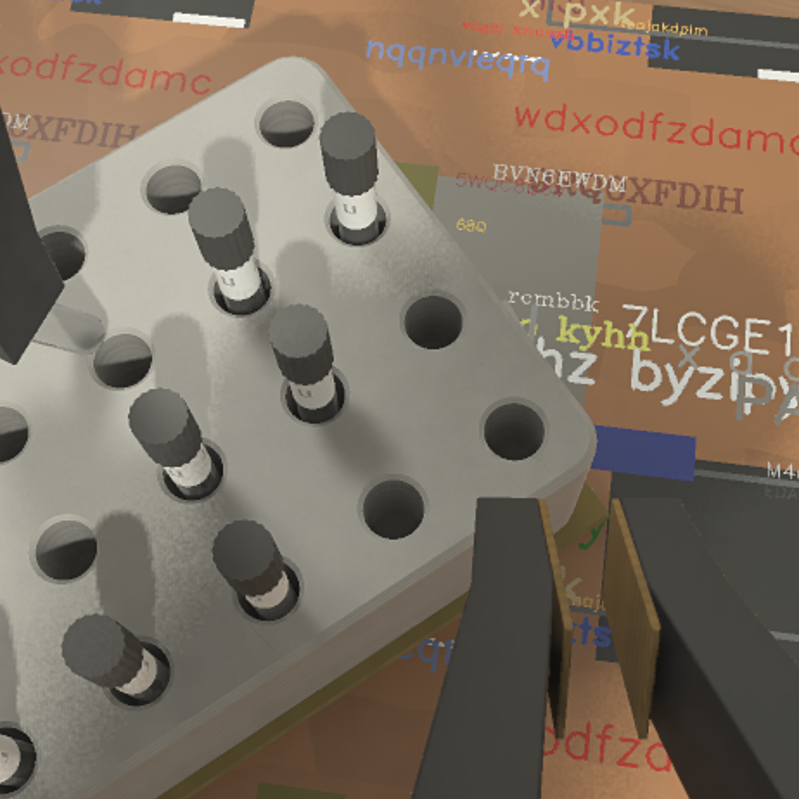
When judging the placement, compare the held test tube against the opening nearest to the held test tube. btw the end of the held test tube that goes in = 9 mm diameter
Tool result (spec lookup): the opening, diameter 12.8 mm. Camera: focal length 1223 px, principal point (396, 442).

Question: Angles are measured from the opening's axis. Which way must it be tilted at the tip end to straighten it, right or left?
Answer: left
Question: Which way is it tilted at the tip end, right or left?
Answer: right
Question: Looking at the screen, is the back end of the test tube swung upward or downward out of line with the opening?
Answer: downward
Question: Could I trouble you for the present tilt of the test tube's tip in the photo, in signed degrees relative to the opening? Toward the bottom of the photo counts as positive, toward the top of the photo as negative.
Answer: -14°
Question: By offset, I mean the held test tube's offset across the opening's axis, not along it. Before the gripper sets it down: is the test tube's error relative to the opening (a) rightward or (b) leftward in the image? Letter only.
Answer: b
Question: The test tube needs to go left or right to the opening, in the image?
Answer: Right
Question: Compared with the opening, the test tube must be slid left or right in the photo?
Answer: Right
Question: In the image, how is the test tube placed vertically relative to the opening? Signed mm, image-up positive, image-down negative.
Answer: +4.1 mm
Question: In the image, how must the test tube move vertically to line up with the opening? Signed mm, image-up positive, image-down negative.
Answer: -4.1 mm
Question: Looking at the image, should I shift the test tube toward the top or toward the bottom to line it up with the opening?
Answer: Shift it toward the bottom of the image.
